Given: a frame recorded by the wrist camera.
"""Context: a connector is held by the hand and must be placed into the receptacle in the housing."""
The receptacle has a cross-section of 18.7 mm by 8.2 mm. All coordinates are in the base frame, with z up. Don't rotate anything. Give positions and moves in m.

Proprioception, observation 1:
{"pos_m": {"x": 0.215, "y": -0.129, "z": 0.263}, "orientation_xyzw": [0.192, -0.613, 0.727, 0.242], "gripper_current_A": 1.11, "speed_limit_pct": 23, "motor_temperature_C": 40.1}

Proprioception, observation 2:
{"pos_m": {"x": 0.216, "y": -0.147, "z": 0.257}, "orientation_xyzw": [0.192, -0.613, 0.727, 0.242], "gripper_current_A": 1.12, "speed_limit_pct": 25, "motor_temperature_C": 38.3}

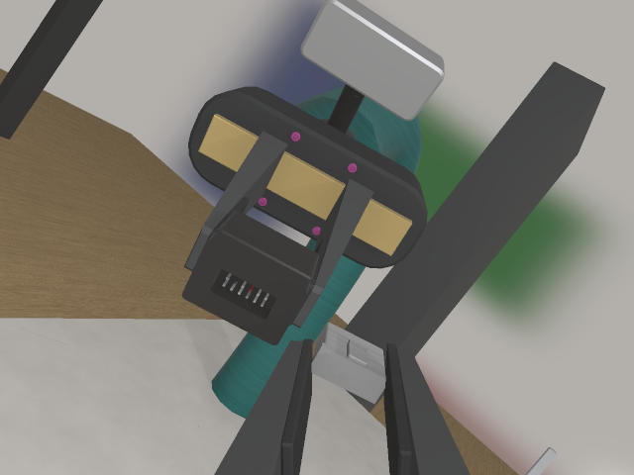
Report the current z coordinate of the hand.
0.257 m
